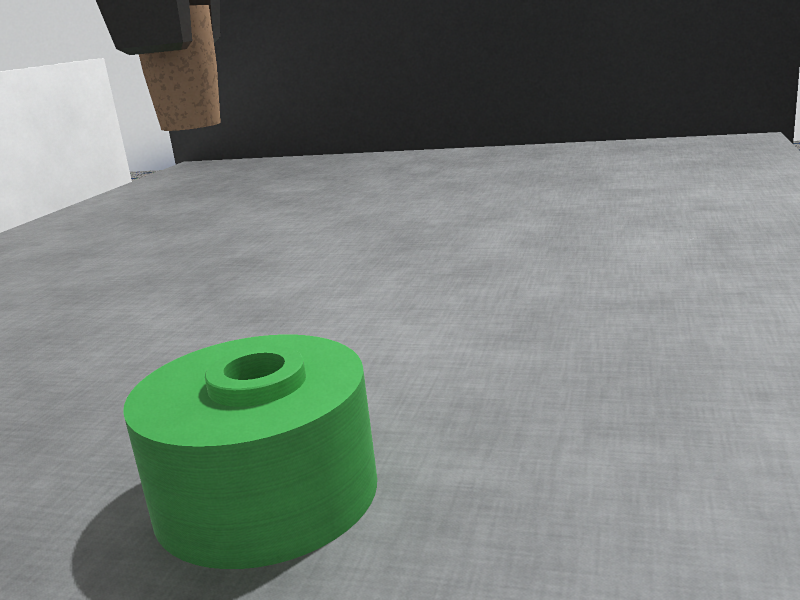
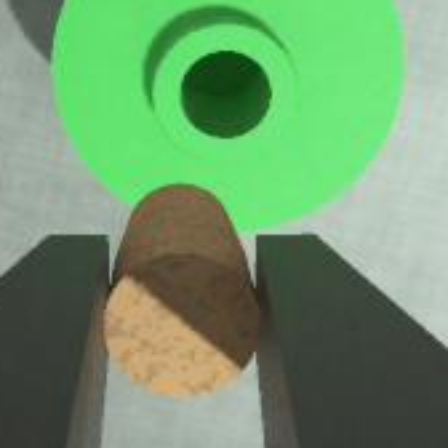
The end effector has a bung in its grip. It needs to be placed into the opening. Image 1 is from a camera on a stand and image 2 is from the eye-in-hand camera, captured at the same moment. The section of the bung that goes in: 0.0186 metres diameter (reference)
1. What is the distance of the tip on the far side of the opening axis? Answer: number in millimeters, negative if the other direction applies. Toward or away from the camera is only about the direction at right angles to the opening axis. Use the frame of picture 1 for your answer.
-8.4
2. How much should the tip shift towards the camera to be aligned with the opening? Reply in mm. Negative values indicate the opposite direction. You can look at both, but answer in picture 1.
-8.4
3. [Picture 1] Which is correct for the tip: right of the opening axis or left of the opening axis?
left
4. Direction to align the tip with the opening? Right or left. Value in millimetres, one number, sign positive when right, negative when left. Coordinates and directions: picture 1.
4.9
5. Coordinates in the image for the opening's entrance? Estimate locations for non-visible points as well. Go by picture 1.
(254, 365)
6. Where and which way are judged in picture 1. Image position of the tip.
(191, 126)
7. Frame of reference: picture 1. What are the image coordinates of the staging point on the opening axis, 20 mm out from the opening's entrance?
(243, 306)
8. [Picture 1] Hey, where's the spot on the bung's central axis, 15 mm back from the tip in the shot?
(180, 67)
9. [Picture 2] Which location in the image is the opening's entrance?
(225, 94)
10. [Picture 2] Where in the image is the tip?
(179, 231)
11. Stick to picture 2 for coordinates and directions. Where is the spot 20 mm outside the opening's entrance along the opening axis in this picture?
(229, 125)
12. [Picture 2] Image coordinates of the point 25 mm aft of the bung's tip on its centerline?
(182, 310)
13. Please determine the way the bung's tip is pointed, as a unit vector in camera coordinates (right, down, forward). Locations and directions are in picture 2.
[-0.01, -0.24, 0.97]
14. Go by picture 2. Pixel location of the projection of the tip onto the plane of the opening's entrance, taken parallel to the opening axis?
(180, 84)
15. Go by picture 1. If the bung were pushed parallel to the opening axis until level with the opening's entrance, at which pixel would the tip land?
(240, 380)
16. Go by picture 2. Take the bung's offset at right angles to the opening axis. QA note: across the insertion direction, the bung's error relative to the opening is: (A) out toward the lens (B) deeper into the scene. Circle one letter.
A
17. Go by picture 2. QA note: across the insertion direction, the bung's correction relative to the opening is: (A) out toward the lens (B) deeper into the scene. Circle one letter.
B
